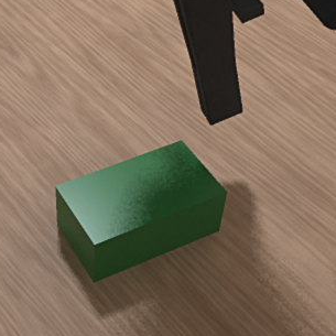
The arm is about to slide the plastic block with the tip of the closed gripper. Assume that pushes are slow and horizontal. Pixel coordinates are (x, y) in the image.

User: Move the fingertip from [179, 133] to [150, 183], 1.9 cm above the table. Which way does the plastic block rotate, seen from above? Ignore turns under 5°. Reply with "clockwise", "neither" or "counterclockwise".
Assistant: clockwise
